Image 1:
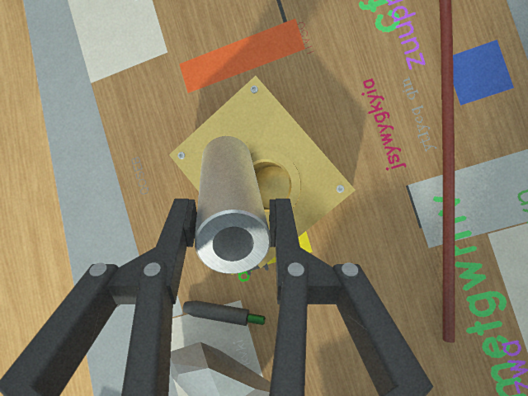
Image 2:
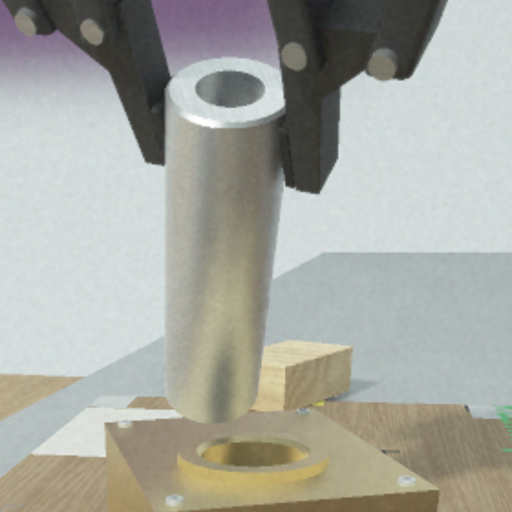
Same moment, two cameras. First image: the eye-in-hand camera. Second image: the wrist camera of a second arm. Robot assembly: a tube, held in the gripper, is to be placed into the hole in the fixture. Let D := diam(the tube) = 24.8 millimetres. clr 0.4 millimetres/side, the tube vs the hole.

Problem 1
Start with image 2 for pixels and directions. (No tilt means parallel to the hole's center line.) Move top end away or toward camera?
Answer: away
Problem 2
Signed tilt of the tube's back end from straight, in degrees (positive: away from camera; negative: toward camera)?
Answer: -32°
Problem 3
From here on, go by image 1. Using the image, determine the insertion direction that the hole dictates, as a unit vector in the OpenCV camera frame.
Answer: [0.17, 0.01, 0.98]
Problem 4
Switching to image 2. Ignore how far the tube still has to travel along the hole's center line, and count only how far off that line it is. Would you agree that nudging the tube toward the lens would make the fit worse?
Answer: No
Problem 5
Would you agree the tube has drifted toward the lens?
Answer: No
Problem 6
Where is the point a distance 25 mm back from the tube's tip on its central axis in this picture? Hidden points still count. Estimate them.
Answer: [216, 312]
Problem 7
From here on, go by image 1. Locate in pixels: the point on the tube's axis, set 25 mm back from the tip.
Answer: [228, 179]
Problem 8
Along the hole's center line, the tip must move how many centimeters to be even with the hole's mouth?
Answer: 1.11 cm
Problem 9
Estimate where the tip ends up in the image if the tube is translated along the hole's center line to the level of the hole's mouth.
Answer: [232, 161]
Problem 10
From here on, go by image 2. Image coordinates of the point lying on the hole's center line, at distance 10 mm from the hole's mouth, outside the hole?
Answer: [253, 410]
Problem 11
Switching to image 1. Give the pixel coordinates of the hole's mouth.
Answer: [265, 185]
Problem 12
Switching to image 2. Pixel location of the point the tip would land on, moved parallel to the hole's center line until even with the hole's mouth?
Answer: [210, 430]
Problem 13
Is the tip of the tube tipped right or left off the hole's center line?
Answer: Left
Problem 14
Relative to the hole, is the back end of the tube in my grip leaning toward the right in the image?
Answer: Yes
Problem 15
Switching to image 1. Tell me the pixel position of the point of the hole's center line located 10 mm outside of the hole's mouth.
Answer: [261, 184]
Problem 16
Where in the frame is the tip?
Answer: [226, 159]
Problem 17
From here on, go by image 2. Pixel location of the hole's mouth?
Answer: [252, 450]
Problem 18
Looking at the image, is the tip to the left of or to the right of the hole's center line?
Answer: Left
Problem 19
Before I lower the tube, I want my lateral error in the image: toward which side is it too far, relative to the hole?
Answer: The left.
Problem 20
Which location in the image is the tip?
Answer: [211, 389]
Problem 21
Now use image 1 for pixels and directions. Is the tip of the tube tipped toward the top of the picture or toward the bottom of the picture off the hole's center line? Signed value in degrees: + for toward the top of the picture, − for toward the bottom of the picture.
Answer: 27
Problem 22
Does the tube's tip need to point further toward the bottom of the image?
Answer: Yes
